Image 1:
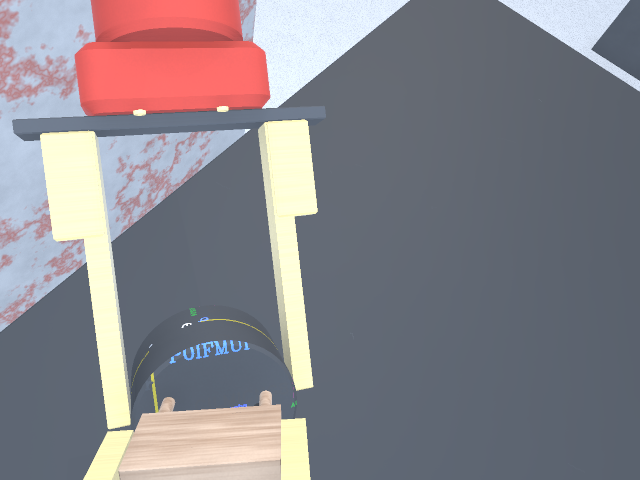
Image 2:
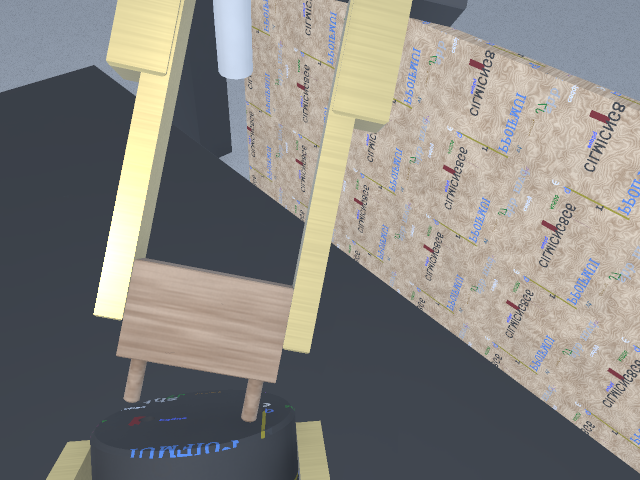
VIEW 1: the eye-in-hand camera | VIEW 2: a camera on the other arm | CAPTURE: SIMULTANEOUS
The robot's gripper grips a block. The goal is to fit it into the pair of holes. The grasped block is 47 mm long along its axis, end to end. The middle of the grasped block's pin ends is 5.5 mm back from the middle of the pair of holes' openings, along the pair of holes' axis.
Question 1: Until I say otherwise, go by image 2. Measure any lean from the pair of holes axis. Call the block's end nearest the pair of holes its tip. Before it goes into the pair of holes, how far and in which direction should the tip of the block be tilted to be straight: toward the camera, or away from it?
4° toward the camera

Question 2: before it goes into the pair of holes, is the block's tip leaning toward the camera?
no

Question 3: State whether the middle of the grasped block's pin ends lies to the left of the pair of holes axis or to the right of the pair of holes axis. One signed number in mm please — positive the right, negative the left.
-4.2

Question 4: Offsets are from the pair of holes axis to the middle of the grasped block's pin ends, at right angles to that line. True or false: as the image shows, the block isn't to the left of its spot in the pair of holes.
False

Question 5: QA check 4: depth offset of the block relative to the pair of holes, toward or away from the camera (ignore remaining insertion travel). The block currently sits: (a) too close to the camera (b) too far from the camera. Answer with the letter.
a

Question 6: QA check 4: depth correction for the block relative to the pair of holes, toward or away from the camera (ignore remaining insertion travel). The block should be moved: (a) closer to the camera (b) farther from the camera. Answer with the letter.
b

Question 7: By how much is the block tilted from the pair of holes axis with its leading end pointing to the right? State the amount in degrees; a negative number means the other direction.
-14

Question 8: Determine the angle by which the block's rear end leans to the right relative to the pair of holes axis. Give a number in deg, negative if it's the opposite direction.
14
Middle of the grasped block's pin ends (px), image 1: x=217, y=398
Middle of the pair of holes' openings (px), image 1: x=213, y=418
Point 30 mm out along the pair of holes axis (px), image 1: x=223, y=464
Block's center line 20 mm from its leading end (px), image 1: x=211, y=427
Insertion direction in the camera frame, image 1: [-0.32, -0.28, 0.91]
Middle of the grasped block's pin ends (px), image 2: x=190, y=410
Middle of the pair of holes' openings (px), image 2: x=202, y=414
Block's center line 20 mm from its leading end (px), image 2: x=201, y=352
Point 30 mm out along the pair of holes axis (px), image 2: x=198, y=331
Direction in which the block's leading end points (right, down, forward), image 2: [-0.19, 0.98, 0.00]
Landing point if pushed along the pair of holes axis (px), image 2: x=191, y=426
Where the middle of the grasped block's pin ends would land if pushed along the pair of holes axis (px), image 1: x=215, y=391
